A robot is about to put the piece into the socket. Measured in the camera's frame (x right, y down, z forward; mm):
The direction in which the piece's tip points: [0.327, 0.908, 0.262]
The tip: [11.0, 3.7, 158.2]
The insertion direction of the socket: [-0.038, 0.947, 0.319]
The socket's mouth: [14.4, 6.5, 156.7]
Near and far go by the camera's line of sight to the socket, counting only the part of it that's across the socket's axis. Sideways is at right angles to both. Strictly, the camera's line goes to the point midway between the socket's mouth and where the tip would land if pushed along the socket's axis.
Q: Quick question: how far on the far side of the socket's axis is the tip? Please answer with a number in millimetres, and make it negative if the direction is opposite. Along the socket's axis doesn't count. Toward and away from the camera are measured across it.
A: 2.0
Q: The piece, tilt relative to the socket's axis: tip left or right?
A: Right
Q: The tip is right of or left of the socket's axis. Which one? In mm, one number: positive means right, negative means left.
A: -3.6
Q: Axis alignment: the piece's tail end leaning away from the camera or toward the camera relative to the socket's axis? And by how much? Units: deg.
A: 0°
